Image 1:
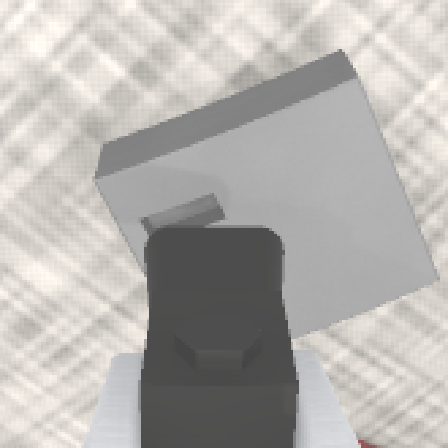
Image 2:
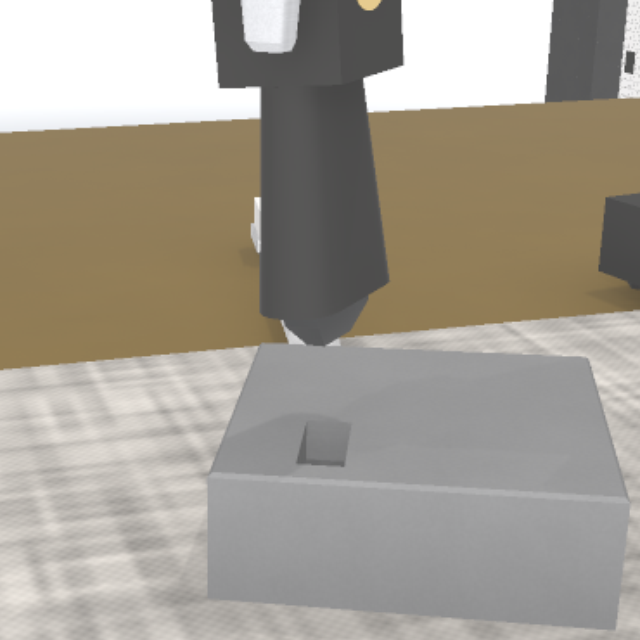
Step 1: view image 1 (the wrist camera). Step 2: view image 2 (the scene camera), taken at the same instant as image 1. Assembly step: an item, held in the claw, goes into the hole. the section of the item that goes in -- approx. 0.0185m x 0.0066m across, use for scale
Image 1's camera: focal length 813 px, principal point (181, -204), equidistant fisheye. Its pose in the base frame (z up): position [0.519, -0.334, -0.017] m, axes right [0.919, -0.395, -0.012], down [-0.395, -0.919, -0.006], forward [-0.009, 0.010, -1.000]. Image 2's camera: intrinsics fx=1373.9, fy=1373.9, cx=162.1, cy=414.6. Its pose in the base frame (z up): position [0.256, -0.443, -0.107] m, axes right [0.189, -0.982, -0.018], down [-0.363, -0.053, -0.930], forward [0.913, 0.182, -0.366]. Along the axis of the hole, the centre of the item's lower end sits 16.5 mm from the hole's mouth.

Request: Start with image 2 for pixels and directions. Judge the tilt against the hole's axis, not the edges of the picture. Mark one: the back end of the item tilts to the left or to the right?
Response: left
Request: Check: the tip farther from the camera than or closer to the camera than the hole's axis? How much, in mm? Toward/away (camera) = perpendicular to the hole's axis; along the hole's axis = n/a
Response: Farther, 8.0 mm
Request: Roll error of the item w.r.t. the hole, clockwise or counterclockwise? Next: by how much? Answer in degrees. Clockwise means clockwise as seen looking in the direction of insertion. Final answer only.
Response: Clockwise, 23.2°
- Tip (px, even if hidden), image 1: (213, 240)
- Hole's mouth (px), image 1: (183, 219)
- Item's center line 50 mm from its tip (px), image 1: (216, 358)
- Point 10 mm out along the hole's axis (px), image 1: (182, 238)
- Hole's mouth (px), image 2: (324, 442)
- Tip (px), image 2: (328, 337)
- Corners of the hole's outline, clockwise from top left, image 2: (306, 420), (352, 422), (344, 466), (295, 463)
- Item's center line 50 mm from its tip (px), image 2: (310, 43)
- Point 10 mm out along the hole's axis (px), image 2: (326, 388)
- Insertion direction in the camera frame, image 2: [0.02, 0.93, 0.37]
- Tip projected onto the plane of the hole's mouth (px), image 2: (326, 425)
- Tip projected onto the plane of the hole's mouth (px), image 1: (212, 207)
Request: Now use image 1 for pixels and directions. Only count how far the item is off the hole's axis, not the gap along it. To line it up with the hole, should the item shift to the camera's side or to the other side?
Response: the other side
